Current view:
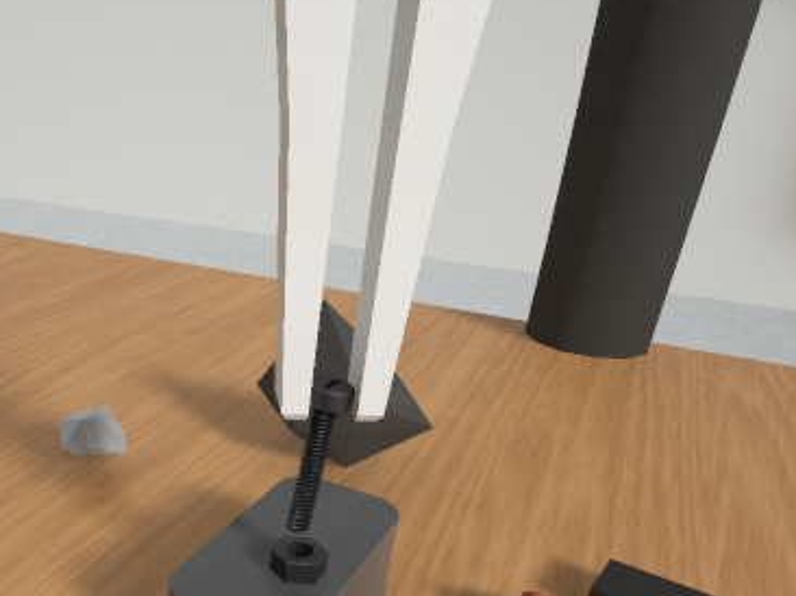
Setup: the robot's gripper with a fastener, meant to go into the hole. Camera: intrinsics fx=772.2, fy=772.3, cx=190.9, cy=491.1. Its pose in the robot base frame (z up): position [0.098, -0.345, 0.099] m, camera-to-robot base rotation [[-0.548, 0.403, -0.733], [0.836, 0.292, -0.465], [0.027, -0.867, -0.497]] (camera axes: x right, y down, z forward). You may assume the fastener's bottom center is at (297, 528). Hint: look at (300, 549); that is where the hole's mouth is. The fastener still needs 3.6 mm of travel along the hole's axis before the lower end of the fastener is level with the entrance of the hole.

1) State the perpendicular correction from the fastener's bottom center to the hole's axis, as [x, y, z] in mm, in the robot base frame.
[3.3, 2.8, 0.0]
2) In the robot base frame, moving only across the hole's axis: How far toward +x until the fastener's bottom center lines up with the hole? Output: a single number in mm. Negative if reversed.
3
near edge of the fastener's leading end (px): (296, 533)
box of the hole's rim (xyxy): [286, 541, 313, 557]
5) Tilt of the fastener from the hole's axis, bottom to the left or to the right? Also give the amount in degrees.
6 degrees left
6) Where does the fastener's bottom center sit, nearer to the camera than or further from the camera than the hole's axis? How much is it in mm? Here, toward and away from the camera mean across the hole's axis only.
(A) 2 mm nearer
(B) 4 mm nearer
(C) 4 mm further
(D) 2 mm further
C
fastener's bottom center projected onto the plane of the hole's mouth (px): (296, 539)
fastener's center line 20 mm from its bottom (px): (314, 458)
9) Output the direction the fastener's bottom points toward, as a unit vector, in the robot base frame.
[0.07, -0.08, -0.99]
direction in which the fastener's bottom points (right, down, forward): [-0.13, 0.87, 0.48]
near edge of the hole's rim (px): (299, 557)
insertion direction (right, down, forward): [-0.03, 0.87, 0.50]
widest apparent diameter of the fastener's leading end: 23 px
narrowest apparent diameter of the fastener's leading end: 11 px
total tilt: 6 degrees
